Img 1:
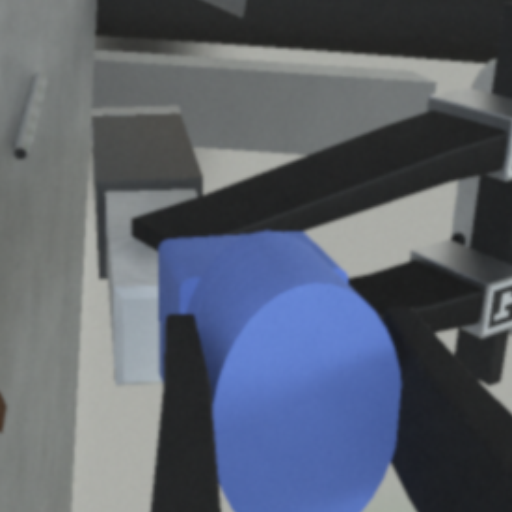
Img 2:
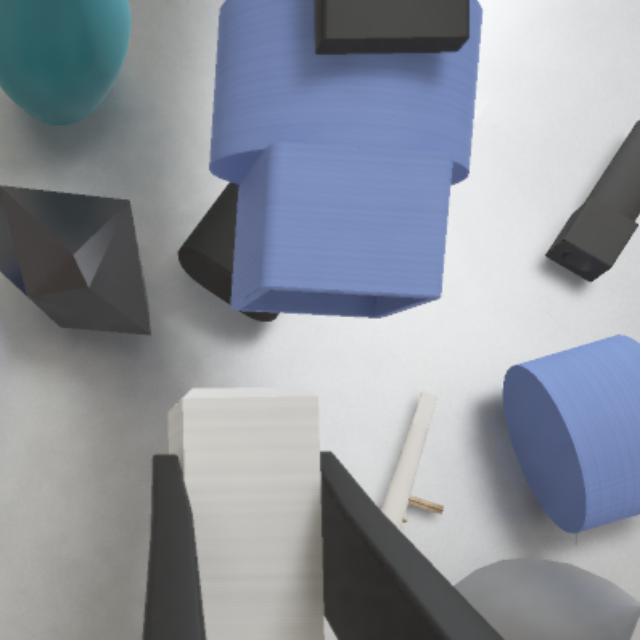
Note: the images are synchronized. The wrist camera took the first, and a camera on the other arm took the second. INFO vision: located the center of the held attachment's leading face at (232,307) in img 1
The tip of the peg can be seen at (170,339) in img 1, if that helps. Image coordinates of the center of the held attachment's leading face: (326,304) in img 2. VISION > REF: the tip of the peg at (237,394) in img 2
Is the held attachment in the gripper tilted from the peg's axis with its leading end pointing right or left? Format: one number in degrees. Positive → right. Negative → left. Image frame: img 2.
-5.4
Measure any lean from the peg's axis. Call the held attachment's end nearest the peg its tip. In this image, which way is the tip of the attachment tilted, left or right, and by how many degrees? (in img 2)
Left, 5.4 degrees
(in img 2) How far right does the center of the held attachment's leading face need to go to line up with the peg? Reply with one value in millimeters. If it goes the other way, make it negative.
-16.8
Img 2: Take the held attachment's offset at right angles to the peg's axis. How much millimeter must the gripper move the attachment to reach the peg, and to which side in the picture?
16.8 mm to the left
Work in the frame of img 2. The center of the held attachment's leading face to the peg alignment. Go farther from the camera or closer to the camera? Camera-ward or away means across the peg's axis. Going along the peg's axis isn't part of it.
Farther
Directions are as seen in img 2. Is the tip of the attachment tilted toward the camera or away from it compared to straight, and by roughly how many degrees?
Away from the camera, 4.1°
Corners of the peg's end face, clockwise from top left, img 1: (122,298), (217,295), (215,379), (124,382)
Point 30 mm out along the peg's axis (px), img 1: (182,409)
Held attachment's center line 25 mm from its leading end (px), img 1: (264,356)
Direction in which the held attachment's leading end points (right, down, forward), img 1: [-0.12, -0.36, 0.92]
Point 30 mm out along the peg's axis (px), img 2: (234,241)
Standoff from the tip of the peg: 14.8 mm
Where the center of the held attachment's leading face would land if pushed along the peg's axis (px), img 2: (328,385)
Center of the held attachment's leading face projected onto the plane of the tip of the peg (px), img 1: (223,278)
